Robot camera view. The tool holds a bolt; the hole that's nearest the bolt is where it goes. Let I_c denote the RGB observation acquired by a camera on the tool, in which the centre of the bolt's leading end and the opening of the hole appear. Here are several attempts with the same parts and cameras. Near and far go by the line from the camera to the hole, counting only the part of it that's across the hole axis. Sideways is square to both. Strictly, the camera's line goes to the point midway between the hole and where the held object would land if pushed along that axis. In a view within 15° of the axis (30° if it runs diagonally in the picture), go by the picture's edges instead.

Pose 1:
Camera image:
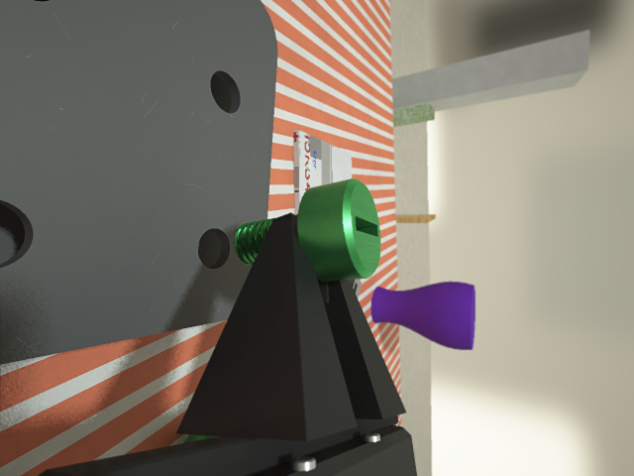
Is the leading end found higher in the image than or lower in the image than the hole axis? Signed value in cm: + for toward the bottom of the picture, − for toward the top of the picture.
-0.21

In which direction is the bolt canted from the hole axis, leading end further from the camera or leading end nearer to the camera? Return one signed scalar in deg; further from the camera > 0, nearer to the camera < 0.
-3.0

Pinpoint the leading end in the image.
(247, 244)

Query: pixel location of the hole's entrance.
(214, 248)

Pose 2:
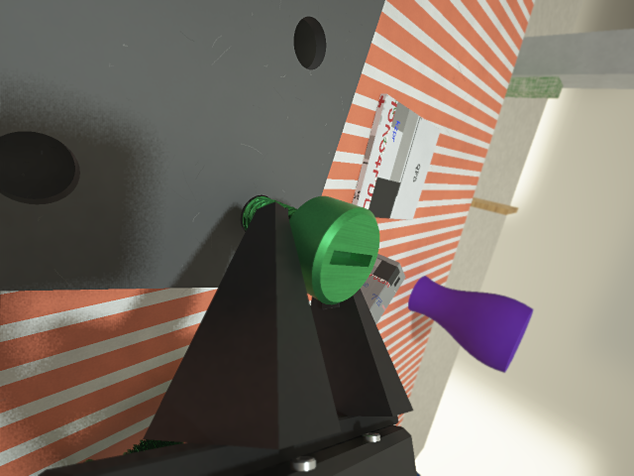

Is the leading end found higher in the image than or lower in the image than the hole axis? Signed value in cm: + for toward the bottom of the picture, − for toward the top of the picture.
0.00

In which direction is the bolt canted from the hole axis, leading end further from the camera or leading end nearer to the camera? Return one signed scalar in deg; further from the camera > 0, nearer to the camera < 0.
0.0

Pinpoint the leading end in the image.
(258, 215)

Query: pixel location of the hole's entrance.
(258, 215)

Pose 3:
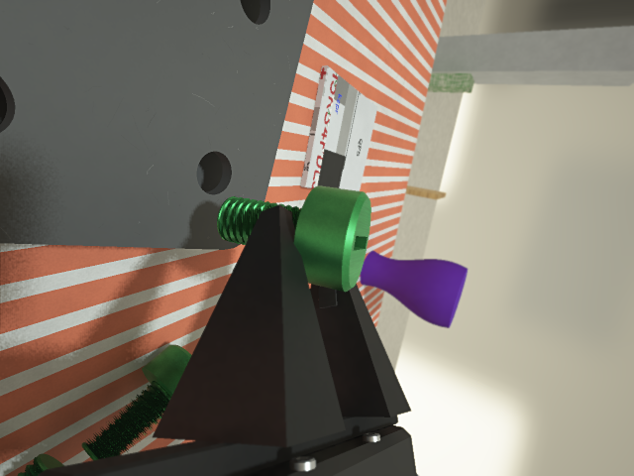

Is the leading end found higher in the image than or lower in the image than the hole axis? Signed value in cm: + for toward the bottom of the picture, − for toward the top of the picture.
1.43

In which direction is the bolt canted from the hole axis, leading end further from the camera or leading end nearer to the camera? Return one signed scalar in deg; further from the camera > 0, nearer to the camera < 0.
-12.1

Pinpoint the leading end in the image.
(230, 218)

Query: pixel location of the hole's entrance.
(215, 173)

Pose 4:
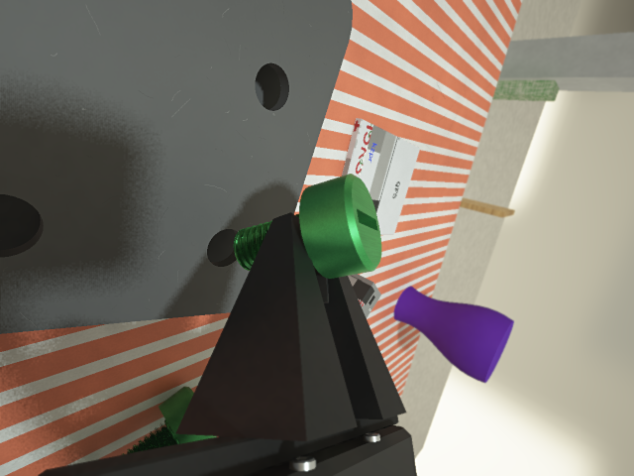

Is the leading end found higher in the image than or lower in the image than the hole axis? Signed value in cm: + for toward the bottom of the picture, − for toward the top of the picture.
-0.36

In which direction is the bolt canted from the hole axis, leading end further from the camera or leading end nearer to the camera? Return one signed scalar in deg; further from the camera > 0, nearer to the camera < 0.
-1.4

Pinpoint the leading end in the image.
(246, 250)

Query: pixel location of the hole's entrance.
(225, 248)

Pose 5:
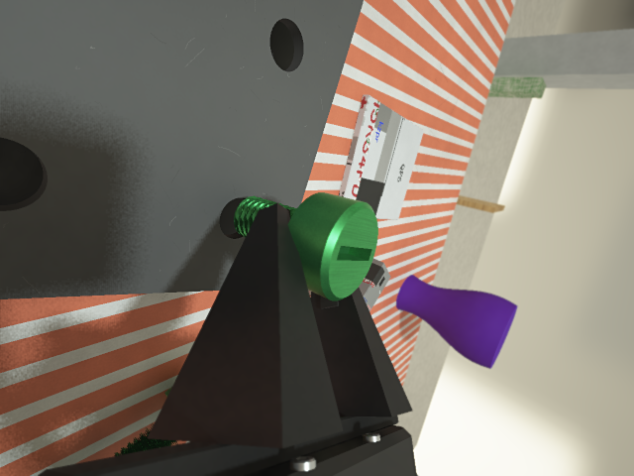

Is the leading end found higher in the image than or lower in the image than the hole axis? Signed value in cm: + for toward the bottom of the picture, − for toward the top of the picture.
-0.24

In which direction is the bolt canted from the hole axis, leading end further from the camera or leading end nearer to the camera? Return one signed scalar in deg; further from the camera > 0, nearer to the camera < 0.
-4.2

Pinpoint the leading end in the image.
(249, 216)

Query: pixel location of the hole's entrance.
(238, 218)

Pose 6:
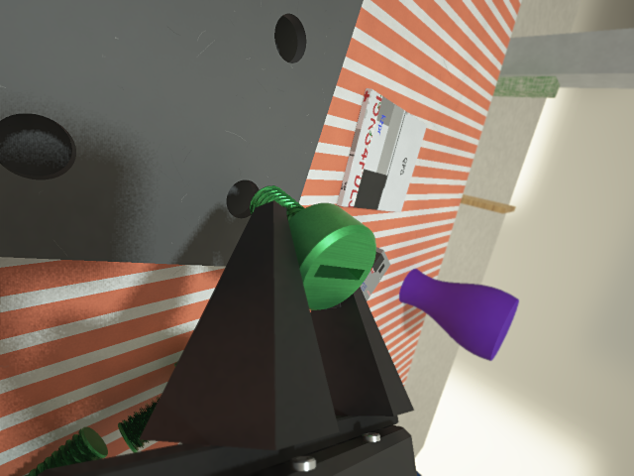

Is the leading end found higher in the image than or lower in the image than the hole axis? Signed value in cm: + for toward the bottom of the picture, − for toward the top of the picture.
-0.21

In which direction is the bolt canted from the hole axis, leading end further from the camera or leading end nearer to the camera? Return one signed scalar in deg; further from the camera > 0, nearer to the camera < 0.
3.2

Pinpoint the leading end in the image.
(267, 203)

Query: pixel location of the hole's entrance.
(244, 199)

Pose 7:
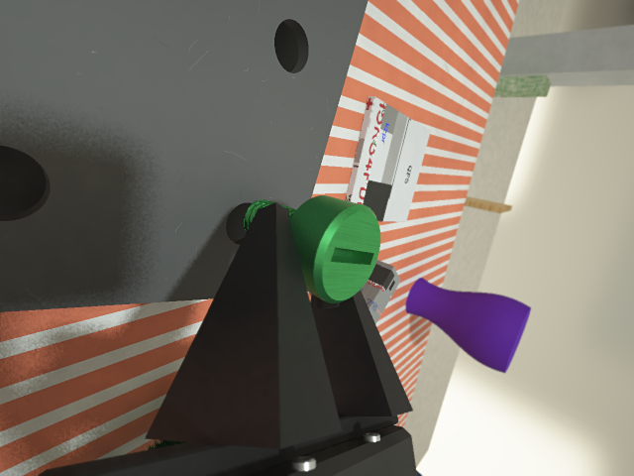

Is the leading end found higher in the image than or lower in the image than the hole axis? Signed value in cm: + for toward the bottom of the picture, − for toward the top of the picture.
-0.38

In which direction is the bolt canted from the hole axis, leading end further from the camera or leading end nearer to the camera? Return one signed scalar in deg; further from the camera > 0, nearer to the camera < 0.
1.3

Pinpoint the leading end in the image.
(259, 219)

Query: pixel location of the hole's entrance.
(245, 224)
